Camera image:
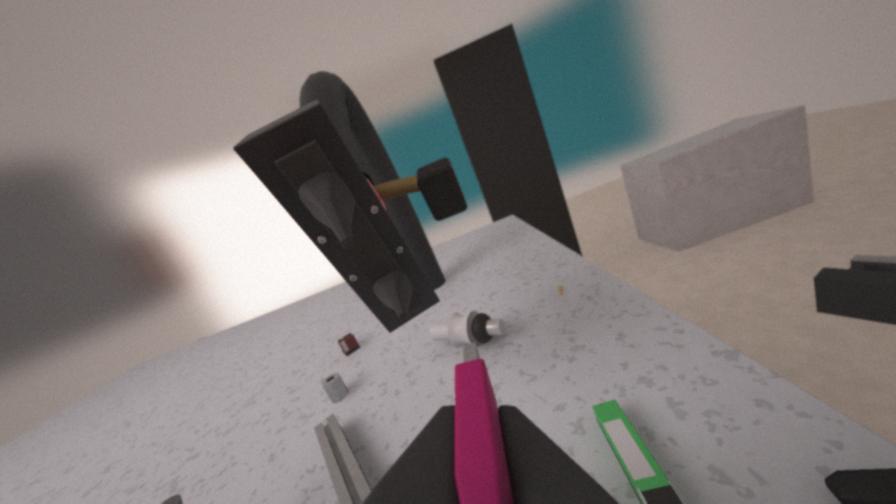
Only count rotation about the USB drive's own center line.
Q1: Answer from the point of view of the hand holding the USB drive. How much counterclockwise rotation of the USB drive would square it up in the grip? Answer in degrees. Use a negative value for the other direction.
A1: -16.1

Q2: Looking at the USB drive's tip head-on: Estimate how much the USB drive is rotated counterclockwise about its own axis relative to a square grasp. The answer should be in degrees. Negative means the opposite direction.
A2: -16.1
